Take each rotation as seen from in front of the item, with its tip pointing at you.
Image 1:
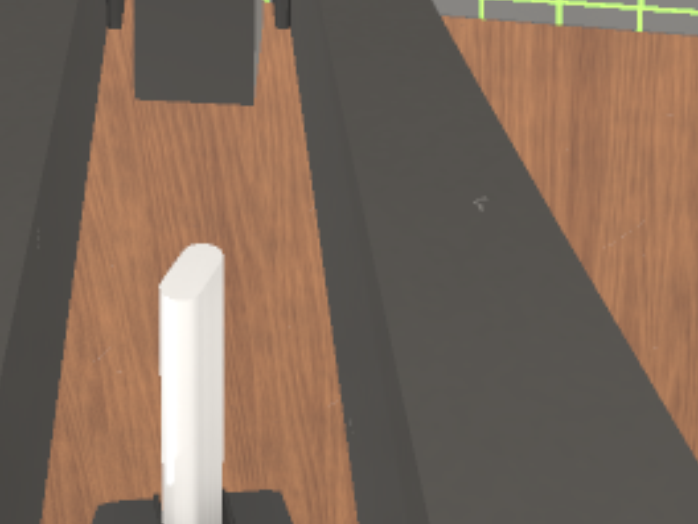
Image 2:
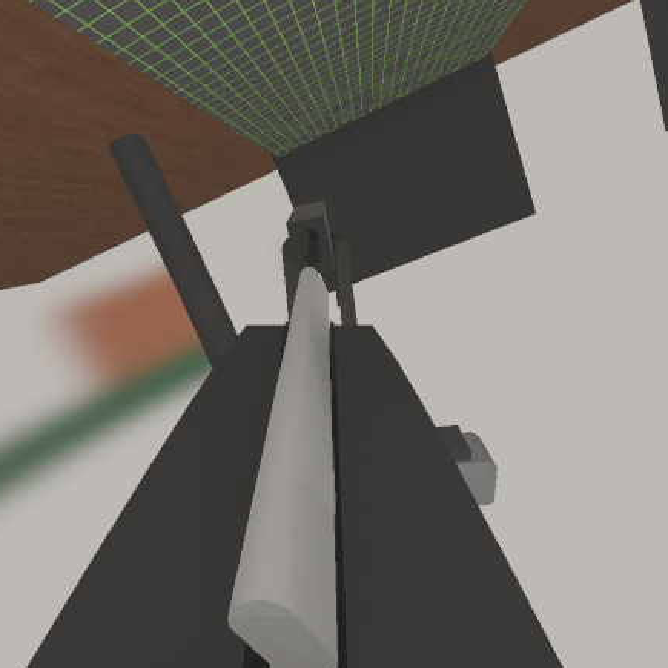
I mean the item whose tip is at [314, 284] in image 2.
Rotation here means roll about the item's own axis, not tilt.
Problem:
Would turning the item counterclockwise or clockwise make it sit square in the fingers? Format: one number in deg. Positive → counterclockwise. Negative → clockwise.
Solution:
29
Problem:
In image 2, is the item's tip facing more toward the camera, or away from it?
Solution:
away
